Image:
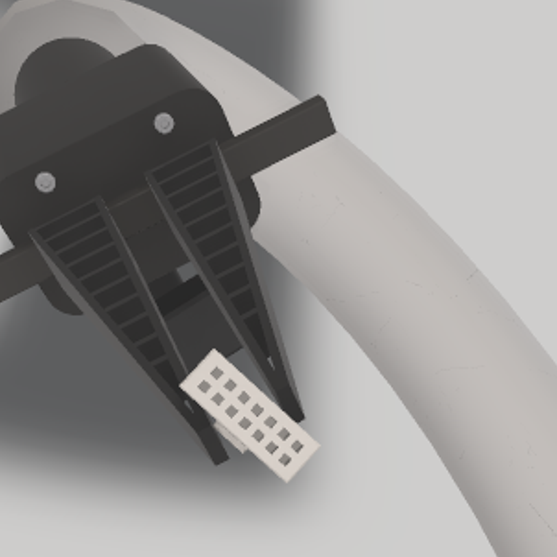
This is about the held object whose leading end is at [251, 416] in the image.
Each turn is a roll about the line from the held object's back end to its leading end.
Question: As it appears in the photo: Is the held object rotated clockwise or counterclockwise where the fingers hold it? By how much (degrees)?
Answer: 20 deg counterclockwise
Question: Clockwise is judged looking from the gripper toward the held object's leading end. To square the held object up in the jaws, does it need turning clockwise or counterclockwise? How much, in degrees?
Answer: 20 deg counterclockwise
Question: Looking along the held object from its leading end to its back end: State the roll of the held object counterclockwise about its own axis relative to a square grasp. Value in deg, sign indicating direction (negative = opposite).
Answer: 20
